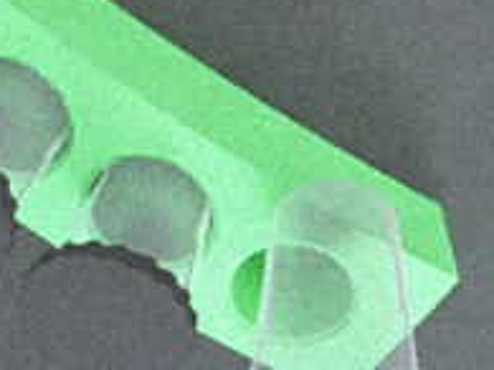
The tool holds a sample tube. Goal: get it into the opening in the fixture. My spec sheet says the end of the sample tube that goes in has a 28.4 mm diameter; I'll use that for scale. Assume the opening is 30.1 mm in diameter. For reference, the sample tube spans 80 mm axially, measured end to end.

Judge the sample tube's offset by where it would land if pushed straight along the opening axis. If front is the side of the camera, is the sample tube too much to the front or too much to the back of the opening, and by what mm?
Too much to the front, 24 mm.
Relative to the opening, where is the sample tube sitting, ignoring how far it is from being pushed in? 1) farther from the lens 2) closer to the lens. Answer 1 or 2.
2
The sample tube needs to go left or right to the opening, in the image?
Left
